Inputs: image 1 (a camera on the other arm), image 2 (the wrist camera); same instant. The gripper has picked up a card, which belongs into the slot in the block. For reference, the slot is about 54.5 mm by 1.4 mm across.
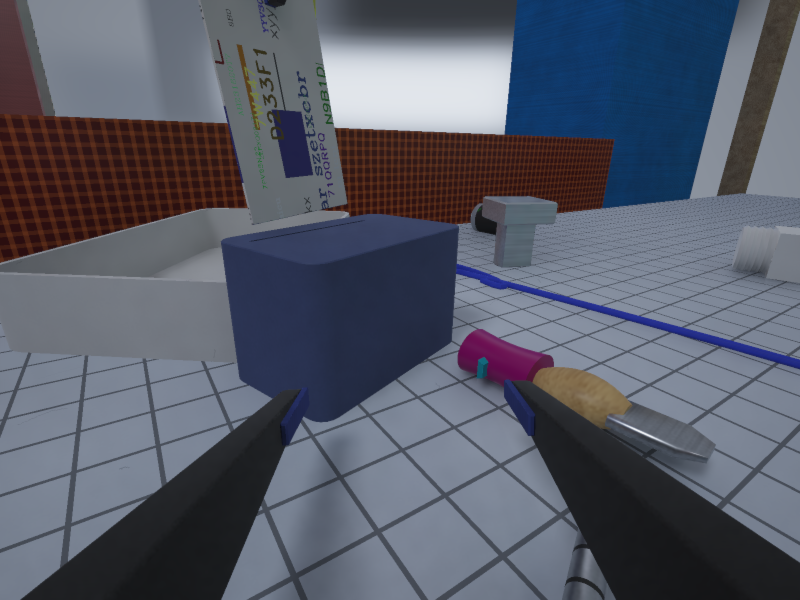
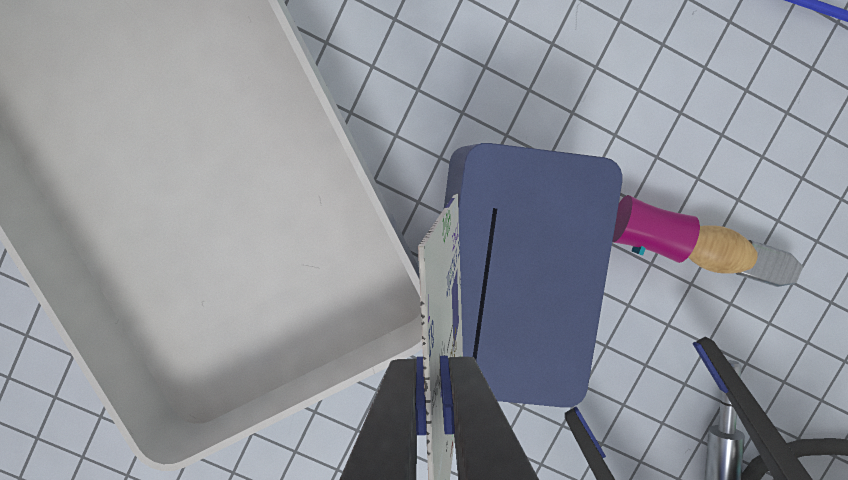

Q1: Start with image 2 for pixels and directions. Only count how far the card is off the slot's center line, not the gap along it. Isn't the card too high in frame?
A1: Yes
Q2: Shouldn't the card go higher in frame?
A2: No
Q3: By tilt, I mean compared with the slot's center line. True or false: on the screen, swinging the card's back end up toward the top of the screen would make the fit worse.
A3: False
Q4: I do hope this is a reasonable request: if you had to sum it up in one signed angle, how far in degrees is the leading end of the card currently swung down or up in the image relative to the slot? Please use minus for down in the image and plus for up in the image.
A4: +2°
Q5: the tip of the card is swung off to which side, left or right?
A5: right
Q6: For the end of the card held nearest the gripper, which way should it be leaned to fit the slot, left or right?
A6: right
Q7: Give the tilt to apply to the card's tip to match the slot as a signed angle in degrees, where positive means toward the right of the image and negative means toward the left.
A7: -9°
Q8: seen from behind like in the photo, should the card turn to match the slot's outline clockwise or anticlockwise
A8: clockwise
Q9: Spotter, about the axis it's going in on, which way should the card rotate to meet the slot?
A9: Clockwise
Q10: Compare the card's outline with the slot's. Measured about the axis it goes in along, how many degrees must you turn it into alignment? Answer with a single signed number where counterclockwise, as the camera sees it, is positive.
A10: -9 degrees
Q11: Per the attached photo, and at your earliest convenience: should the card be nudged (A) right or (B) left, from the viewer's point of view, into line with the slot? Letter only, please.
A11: A
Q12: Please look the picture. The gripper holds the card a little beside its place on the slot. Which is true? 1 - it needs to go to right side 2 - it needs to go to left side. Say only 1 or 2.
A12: 1
